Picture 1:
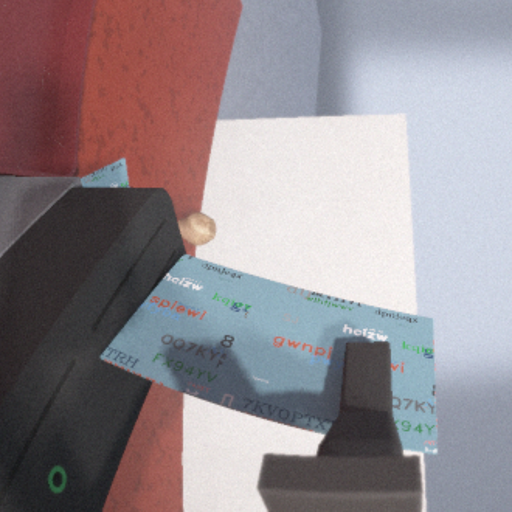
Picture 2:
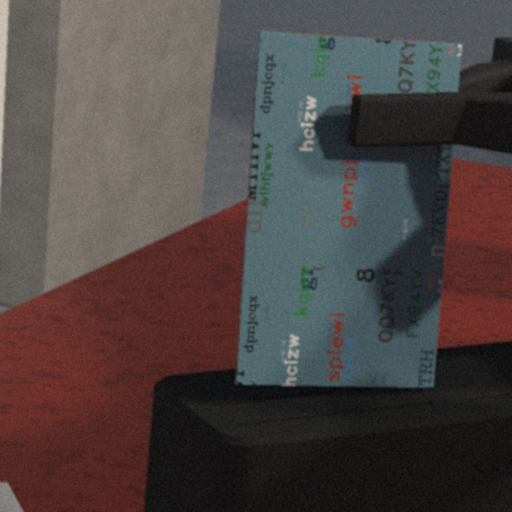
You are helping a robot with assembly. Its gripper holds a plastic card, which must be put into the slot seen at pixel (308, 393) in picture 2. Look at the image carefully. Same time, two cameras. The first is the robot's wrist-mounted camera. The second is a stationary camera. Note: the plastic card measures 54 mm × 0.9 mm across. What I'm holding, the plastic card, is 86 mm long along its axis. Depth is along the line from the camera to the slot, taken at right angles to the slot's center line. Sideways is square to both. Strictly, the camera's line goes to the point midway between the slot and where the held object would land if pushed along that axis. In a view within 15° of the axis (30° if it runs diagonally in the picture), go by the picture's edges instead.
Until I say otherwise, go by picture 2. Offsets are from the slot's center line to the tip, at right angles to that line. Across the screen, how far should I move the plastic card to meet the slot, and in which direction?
6 mm to the left

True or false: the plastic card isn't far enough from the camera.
True

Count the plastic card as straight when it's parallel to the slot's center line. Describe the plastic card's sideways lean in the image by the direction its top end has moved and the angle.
Left, 3°

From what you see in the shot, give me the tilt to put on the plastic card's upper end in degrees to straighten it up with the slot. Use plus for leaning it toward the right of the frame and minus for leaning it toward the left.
3°

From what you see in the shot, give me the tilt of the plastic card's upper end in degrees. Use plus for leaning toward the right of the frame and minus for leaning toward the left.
-3°

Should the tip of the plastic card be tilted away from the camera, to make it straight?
Yes

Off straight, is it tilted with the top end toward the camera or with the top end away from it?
Top away
